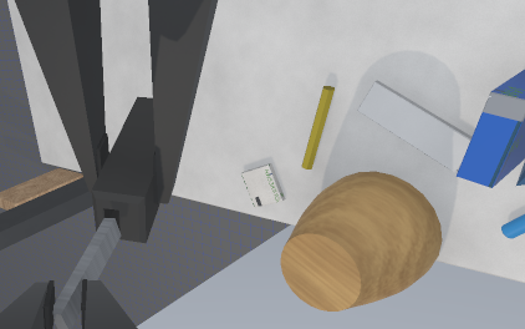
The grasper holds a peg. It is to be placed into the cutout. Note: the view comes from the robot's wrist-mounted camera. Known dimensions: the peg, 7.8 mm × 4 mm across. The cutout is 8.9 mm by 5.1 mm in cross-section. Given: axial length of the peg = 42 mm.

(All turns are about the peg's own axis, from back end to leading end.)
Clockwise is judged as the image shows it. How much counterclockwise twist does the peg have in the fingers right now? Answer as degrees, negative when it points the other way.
17
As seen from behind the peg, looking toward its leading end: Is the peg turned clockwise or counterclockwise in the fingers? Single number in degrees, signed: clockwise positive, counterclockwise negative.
-17
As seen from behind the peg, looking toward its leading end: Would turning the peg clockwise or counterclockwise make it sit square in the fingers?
clockwise
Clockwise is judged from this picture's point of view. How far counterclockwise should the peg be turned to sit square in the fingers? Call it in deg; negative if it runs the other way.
-17
